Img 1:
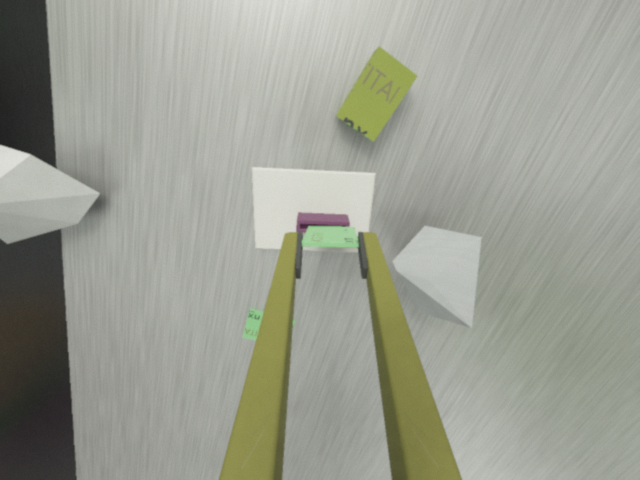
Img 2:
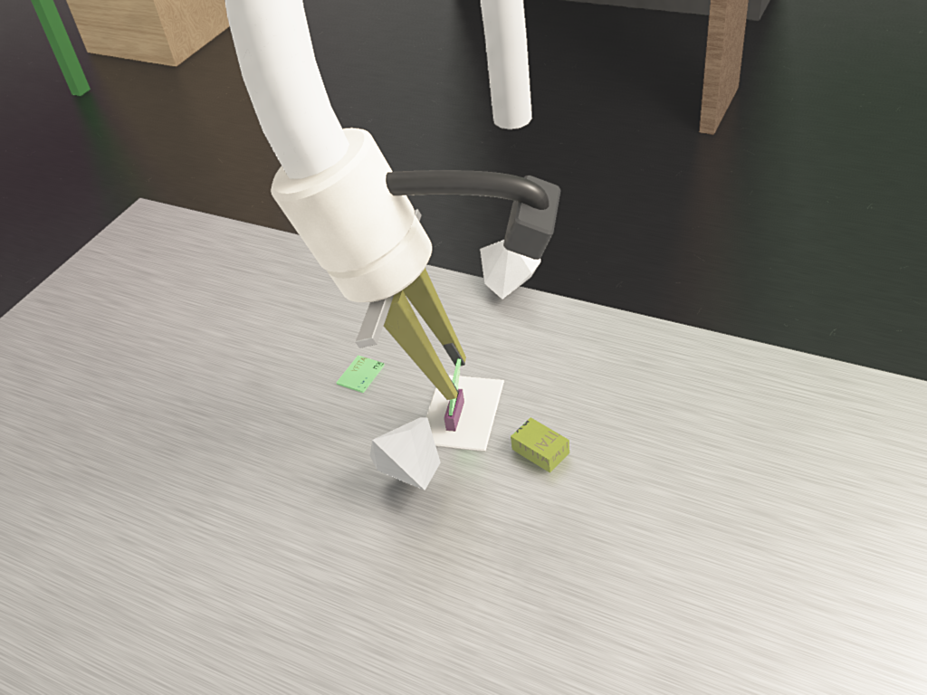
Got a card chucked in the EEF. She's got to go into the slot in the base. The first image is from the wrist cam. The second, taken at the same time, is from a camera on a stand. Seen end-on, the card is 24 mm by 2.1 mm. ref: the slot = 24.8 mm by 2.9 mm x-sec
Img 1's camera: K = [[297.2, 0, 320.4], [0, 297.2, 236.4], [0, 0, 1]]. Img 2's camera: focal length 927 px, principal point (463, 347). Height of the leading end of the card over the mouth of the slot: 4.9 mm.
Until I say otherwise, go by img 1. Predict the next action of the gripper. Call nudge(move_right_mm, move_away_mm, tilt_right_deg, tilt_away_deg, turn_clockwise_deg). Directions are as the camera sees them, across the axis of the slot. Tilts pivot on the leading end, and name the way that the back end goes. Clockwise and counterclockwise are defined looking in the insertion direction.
nudge(-4.6, 1.1, 3, 9, 3)
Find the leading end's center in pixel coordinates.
(331, 228)
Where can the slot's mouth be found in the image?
(322, 227)
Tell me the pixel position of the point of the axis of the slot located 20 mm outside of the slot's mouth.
(323, 242)
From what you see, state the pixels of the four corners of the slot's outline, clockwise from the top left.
(300, 224), (345, 226), (345, 231), (300, 229)
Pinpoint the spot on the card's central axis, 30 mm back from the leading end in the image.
(330, 243)
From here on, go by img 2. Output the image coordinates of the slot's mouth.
(453, 403)
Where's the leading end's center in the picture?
(453, 403)
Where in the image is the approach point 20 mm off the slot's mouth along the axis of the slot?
(450, 383)
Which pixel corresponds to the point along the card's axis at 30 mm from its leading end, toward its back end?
(456, 372)
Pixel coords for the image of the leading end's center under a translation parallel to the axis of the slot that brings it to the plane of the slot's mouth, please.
(454, 408)
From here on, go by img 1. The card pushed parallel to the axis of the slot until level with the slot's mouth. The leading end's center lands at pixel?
(331, 225)
